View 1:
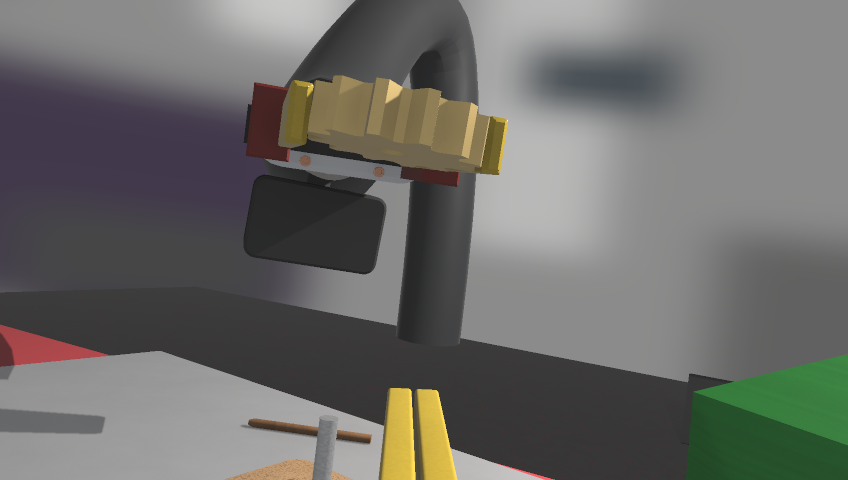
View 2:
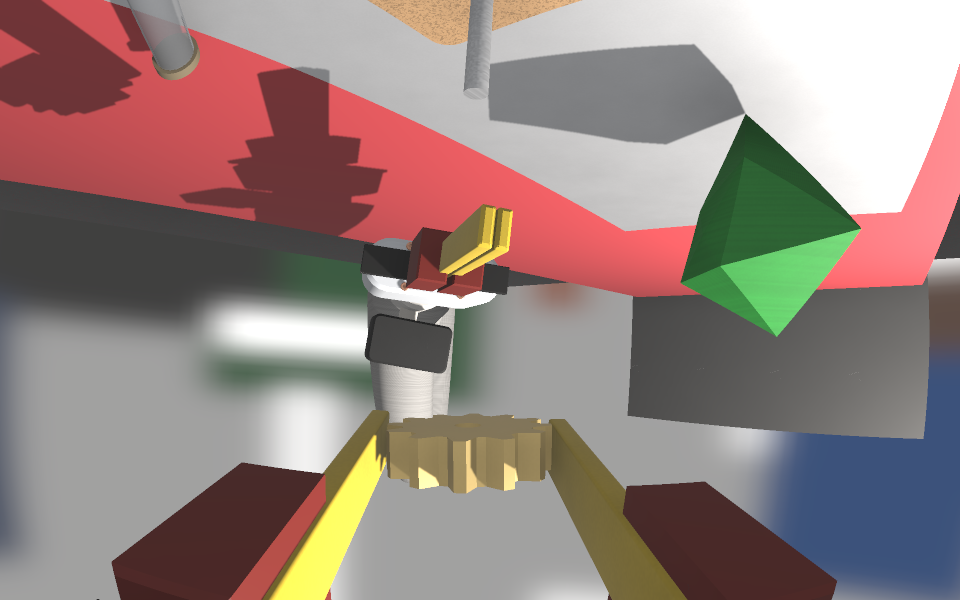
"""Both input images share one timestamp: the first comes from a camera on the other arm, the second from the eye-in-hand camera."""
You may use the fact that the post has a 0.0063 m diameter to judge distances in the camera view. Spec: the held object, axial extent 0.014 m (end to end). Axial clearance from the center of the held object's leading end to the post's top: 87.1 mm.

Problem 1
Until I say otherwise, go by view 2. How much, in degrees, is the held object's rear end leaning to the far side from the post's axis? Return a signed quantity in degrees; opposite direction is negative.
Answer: 0.0
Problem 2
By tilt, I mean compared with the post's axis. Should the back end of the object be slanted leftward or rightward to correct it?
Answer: It should be slanted leftward.
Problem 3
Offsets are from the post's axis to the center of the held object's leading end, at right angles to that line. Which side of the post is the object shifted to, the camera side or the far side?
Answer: The far side, 35.5 mm.
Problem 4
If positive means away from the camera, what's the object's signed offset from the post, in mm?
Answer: +35.5 mm
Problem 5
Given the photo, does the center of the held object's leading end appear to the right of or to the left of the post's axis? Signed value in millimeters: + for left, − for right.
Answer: -2.9
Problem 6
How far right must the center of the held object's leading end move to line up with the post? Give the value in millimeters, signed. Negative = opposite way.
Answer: -2.9
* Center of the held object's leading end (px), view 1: (393, 152)
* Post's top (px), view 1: (329, 418)
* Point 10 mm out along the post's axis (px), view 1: (332, 388)
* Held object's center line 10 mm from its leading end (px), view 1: (399, 118)
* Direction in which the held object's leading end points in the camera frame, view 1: [-0.18, 0.98, -0.01]
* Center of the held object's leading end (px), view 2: (468, 425)
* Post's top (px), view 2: (475, 93)
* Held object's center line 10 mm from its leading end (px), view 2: (468, 457)
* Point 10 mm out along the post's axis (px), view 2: (473, 128)
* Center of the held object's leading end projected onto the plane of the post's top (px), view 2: (482, 147)
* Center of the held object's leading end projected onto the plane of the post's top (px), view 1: (355, 458)
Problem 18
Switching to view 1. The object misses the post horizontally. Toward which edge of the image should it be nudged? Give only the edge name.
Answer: left
